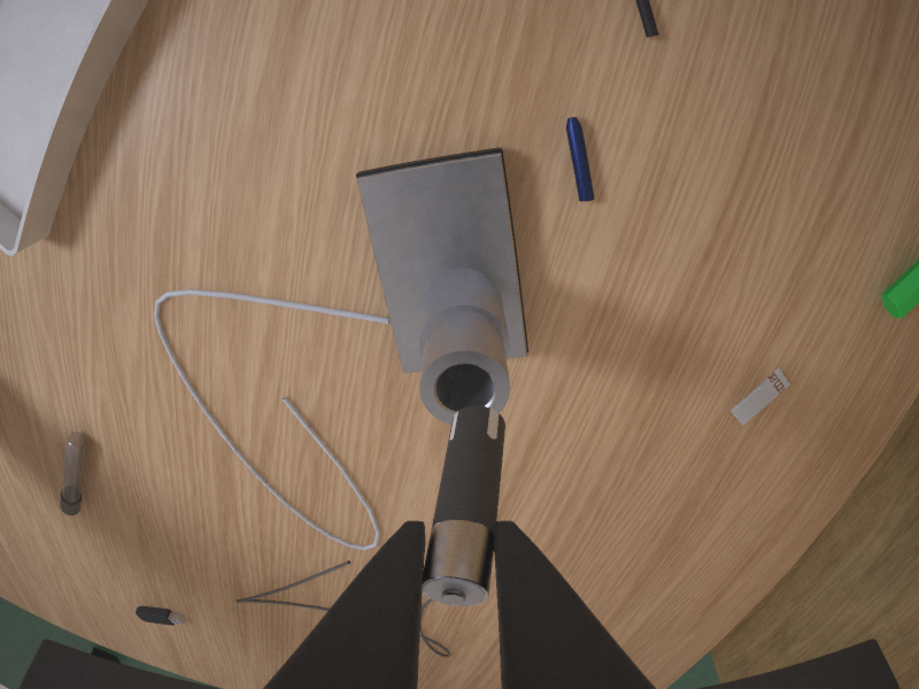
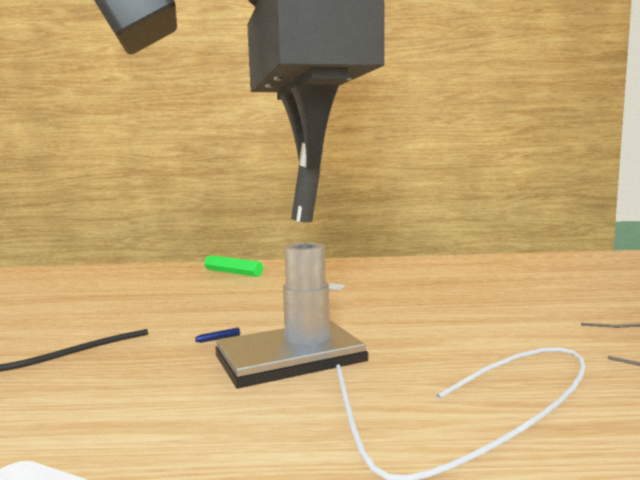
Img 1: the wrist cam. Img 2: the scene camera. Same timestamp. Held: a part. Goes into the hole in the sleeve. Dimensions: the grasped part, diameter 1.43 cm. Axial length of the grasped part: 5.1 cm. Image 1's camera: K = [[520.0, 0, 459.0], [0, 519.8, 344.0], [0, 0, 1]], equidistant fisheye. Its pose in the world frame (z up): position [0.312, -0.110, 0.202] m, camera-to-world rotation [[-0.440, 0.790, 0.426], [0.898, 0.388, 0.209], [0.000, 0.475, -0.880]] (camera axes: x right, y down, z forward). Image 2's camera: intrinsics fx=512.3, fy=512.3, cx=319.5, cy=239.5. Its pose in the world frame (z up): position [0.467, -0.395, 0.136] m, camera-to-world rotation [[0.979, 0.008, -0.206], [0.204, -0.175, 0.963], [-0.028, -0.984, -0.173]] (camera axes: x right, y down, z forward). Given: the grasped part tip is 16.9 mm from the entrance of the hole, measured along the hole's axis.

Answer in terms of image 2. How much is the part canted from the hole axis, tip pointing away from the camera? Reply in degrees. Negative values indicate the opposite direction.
5
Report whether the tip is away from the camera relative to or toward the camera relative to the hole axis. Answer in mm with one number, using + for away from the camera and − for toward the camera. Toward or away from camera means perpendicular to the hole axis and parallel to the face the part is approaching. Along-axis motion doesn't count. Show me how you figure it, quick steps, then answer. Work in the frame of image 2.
Image 2: tip at (301, 220), hole at (304, 245)
Image 1: tip at (478, 423), hole at (465, 390)
Let g be the gap along the axis, d the offset away from image 2's camera, and s the offset to the right in image 2
s ≈ -1.2 mm
In image 2 it looks 17.2 mm out along the axis: 0.98 g + 0.18 d = 17.2
In image 1 it looks 3.6 mm across the axis (right is positive): 0.97 d - 0.23 s = 3.6
Solving: g = 16.9 mm, d = 3.4 mm
So: 3.4
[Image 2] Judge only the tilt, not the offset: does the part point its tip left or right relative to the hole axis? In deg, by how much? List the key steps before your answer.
Tip at (301, 220)
30 mm back along its center line: (308, 175)
If it were straight, that would be at (300, 174)
The difference has a component of 8.3 px right
At about 1.54 px/mm, that's 8.3 / 1.54 = 5.4 mm
Its rear end leans asin(5.4 / 30) = 10° that way, so its tip points left
So: 10° left
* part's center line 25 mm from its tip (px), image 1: (468, 498)
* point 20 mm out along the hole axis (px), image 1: (465, 432)
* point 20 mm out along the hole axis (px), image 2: (303, 215)
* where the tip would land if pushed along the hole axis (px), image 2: (302, 245)
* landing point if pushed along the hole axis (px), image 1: (477, 389)
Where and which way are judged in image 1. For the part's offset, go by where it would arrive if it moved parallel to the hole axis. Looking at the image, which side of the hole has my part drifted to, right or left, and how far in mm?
Right, 3.6 mm
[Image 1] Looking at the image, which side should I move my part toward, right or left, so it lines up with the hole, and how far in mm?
Left, 3.6 mm
